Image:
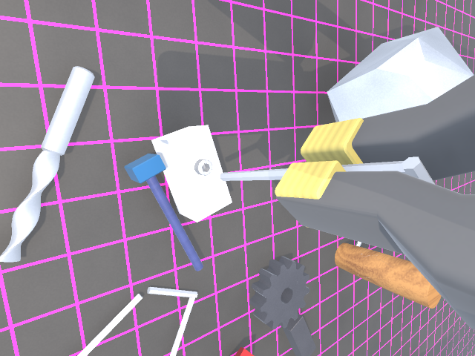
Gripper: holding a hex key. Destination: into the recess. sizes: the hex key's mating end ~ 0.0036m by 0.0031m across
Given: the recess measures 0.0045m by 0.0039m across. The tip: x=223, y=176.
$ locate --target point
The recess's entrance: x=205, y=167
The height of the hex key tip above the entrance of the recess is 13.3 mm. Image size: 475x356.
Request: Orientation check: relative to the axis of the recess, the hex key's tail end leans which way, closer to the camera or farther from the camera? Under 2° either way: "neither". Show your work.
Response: Tip at x=223, y=176
50 mm back along its center line: x=307, y=173
If it were straight, that would be at x=315, y=194
The difference has a component of 9.5 px closer to the camera
At about 2.28 px/mm, that's 9.5 / 2.28 = 4.2 mm
Its tail end leans asin(4.2 / 50) = 5° that way, so its tip points farther from the camera
Answer: Closer

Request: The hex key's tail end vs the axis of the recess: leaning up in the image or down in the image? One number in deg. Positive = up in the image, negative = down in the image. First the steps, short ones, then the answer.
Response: Tip at x=223, y=176
50 mm back along its center line: x=307, y=173
If it were straight, that would be at x=315, y=194
The difference has a component of 19.8 px up in the image
At about 3.46 px/mm, that's 19.8 / 3.46 = 5.7 mm
Its tail end leans asin(5.7 / 50) = 7° that way, so its tip points down in the image
Answer: 7

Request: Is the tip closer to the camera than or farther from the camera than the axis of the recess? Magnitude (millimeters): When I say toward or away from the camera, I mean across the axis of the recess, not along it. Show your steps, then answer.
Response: Tip at x=223, y=176, recess at x=205, y=167
Gap along the axis ≈ 13.3 mm
Pushed straight in, it lands at x=207, y=173
Its miss has a component of 2.8 px farther from the camera
Scale that way ≈ 1.86 px/mm
Offset = 2.8 / 1.86 = 1.5 mm
Answer: 1.5 mm farther
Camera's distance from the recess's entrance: 13.6 cm
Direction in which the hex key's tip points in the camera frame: [-0.53, 0.02, 0.85]
